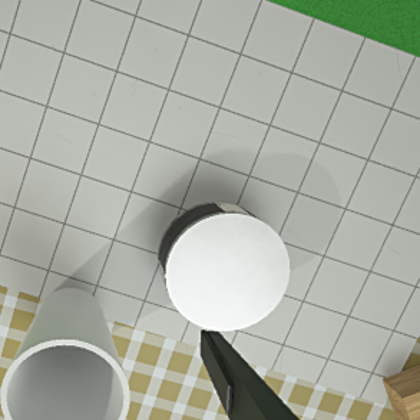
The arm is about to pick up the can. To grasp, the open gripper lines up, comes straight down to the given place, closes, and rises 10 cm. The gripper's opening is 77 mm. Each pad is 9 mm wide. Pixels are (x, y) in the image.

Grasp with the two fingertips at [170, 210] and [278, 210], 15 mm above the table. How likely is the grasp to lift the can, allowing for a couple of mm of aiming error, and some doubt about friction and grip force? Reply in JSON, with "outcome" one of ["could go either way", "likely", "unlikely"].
{"outcome": "unlikely"}
